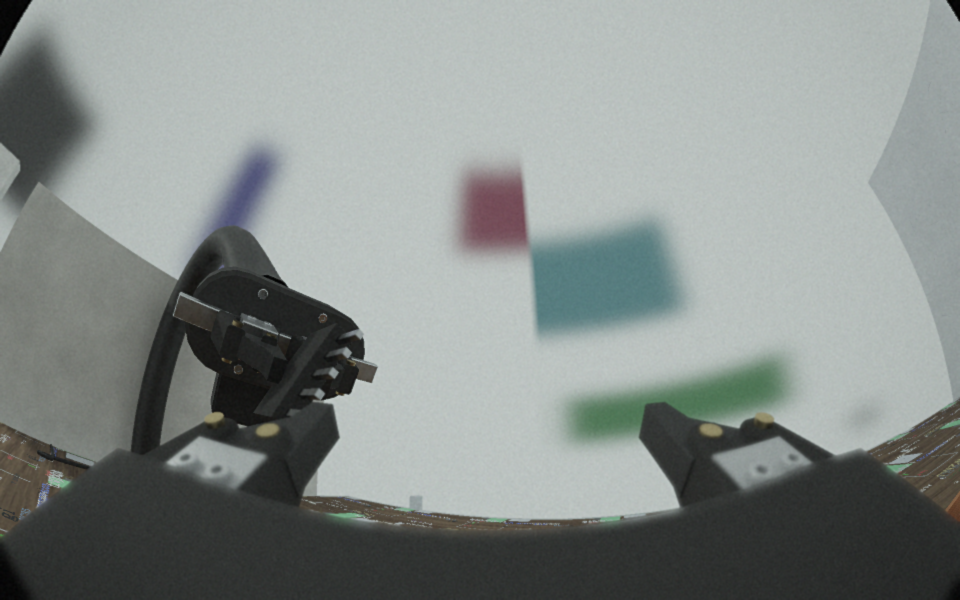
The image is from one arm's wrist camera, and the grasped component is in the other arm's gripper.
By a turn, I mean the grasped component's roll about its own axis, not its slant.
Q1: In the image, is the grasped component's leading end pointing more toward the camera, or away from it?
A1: toward
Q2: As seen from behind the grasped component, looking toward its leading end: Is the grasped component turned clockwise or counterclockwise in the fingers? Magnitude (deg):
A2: counterclockwise, 25 degrees
